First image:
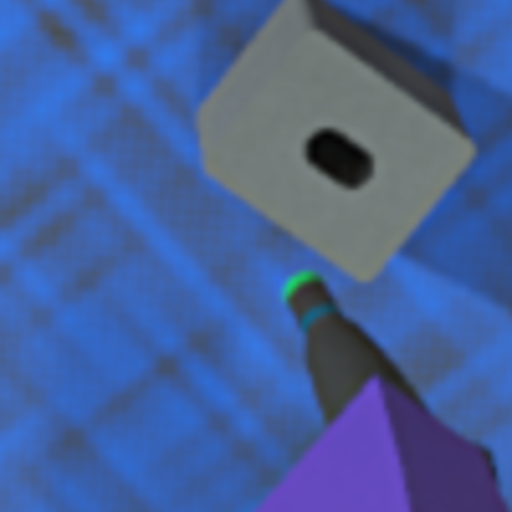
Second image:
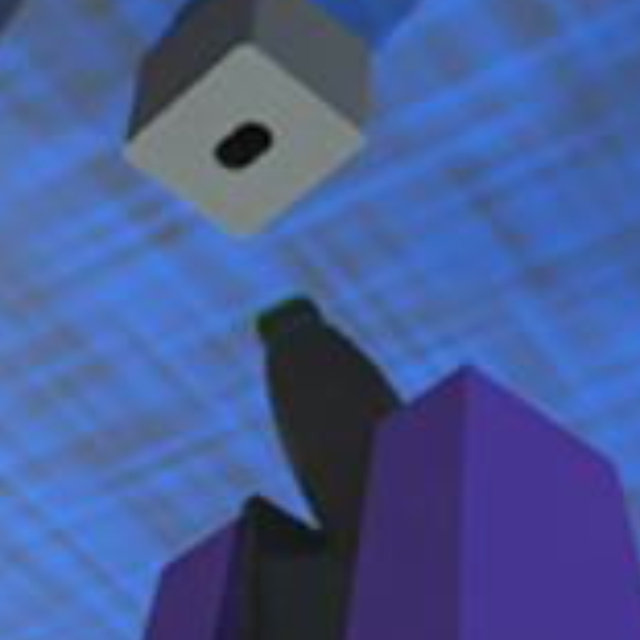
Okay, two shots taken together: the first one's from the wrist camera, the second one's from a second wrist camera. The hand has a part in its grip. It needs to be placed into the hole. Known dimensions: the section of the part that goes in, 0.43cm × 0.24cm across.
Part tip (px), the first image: (308, 299)
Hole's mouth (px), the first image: (339, 158)
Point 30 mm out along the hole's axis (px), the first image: (397, 354)
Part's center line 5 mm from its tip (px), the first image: (340, 354)
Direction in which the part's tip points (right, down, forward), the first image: [-0.32, -0.60, 0.73]
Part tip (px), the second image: (284, 315)
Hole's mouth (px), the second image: (243, 146)
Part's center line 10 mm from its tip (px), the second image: (324, 393)
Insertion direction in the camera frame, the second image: [0.04, -0.75, 0.66]
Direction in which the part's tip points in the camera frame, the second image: [-0.28, -0.55, 0.79]
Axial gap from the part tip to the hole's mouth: 13 mm
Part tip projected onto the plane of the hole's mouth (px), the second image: (297, 187)
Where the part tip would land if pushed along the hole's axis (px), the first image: (291, 220)
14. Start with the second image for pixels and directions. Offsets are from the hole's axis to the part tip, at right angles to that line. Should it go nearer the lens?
Yes
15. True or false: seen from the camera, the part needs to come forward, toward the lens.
True
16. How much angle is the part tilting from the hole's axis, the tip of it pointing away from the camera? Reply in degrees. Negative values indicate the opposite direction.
+16.1
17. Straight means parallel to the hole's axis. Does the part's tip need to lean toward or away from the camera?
It needs to lean toward the camera.
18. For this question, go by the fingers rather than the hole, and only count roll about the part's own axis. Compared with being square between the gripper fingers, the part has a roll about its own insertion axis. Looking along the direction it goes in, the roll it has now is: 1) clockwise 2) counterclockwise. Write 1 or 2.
1
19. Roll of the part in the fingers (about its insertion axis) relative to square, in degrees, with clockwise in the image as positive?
27.6°
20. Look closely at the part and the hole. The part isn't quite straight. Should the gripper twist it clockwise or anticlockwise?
anticlockwise
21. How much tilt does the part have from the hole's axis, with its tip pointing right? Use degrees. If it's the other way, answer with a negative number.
-16.5
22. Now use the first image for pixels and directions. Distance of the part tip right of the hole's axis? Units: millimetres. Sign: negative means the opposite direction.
-4
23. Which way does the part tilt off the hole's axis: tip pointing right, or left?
Left
